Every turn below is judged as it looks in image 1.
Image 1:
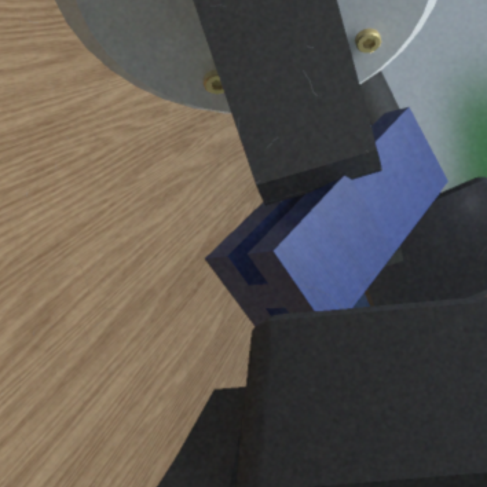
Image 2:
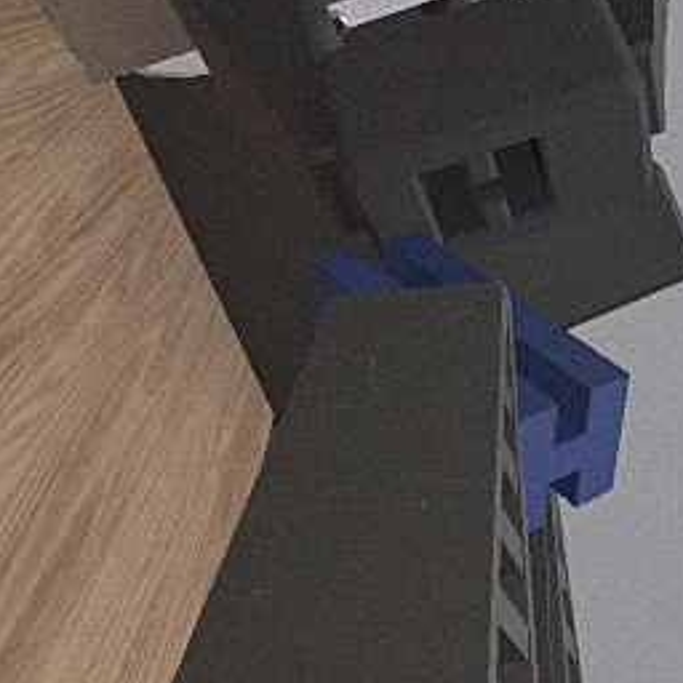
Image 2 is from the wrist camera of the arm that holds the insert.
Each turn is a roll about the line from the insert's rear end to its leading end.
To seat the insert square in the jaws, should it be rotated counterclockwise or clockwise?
Clockwise
